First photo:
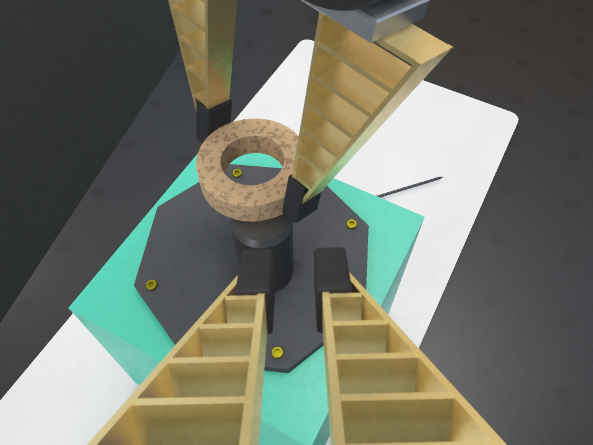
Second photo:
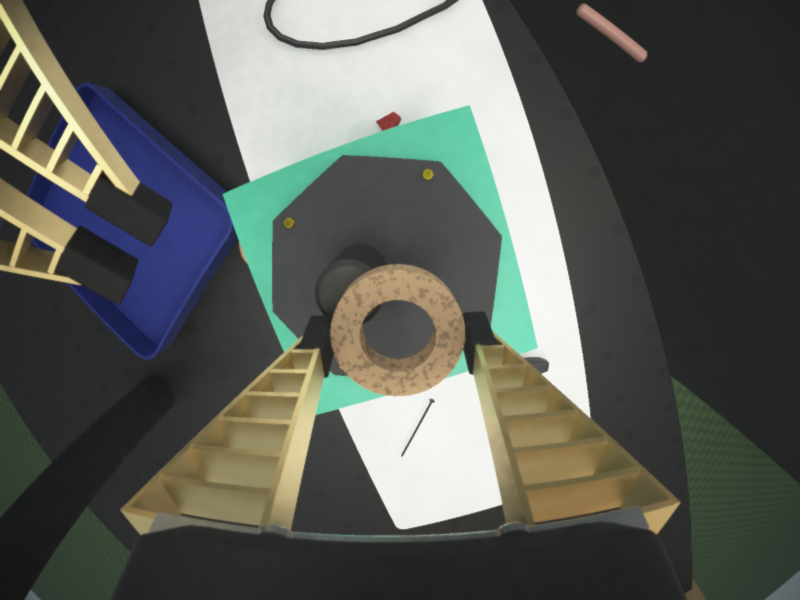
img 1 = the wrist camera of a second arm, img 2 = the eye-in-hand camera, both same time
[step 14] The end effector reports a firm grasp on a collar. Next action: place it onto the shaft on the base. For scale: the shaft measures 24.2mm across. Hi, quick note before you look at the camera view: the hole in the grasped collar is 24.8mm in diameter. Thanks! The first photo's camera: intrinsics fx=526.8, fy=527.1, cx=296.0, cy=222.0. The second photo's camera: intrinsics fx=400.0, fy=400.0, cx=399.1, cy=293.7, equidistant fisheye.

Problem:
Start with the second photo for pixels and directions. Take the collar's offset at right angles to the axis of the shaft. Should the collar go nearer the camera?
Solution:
Yes
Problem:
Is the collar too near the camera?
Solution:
No
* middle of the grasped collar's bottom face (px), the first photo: (254, 176)
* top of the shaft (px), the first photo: (261, 218)
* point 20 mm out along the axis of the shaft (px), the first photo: (258, 187)
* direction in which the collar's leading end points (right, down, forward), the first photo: [0.01, 0.54, 0.84]
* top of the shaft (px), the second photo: (347, 295)
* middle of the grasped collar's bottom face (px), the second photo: (398, 326)
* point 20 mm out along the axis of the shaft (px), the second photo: (339, 312)
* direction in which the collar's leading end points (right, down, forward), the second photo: [0.00, -0.25, 0.97]
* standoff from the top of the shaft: 0 mm
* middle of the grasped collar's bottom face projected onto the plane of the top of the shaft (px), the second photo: (398, 325)
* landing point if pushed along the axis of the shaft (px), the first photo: (254, 177)
